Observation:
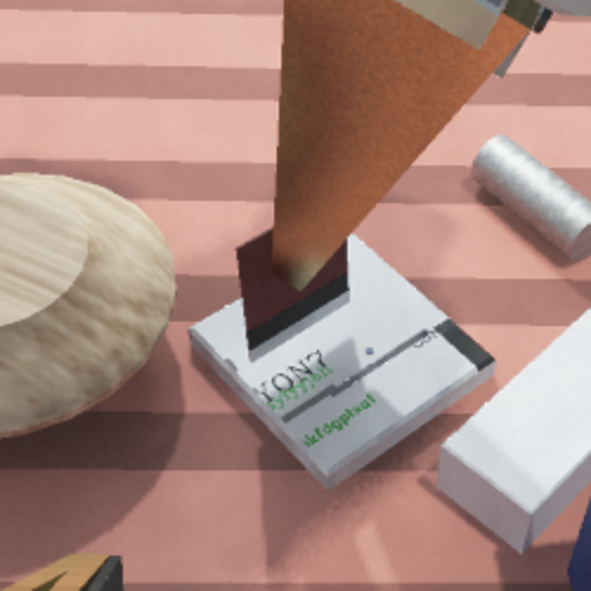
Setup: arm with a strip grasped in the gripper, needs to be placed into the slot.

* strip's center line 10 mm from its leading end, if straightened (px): [298, 302]

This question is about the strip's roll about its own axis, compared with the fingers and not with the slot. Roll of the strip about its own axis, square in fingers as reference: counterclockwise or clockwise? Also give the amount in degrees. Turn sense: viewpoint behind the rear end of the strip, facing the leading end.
clockwise, 26 degrees
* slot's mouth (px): [380, 361]

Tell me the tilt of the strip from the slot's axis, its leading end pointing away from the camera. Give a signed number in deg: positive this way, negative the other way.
-3
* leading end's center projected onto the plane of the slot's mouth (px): [301, 348]
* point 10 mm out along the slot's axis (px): [381, 334]

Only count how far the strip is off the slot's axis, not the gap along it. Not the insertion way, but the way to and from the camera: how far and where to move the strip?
4 mm closer to the camera

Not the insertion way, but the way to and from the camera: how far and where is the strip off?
4 mm too far from the camera
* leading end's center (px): [300, 330]

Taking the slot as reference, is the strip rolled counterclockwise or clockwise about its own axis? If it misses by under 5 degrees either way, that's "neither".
neither

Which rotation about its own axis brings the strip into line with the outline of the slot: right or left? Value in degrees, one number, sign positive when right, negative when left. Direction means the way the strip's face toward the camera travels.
-2
